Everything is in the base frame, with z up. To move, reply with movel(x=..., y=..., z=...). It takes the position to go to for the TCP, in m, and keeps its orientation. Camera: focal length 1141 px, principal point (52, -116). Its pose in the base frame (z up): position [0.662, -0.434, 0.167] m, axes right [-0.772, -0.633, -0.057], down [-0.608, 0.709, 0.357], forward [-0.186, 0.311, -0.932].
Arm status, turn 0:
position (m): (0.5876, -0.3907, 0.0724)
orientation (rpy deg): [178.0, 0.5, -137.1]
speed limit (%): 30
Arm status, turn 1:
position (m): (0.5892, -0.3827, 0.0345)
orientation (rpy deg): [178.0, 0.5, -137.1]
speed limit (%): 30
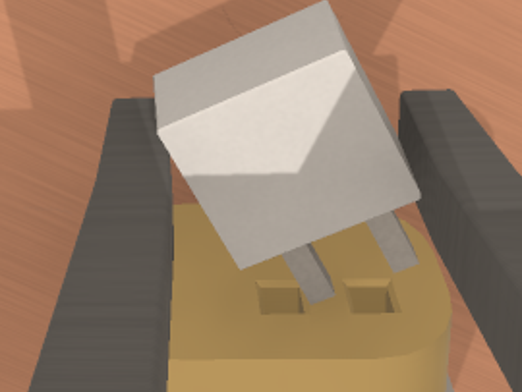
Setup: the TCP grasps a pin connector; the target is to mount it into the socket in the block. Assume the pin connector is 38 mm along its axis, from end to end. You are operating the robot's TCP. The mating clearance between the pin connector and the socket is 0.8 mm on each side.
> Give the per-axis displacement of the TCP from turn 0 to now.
(0.0016, 0.0080, -0.0379)
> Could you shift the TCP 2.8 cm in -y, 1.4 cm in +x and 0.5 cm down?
movel(x=0.6032, y=-0.4107, z=0.0295)
